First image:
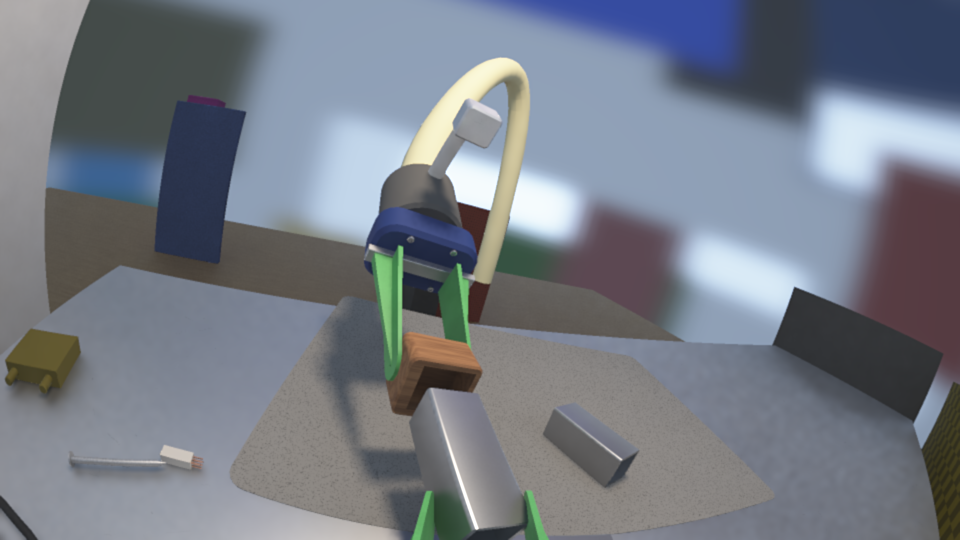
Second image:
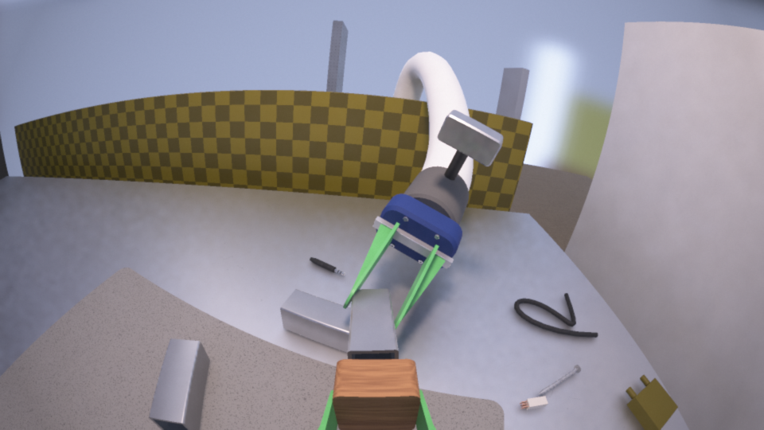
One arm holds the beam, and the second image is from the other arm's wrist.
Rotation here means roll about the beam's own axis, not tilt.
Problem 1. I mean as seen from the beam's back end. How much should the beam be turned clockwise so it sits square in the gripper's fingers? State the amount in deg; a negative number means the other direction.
-28
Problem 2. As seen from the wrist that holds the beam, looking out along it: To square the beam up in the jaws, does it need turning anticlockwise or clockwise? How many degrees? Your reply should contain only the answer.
28° anticlockwise
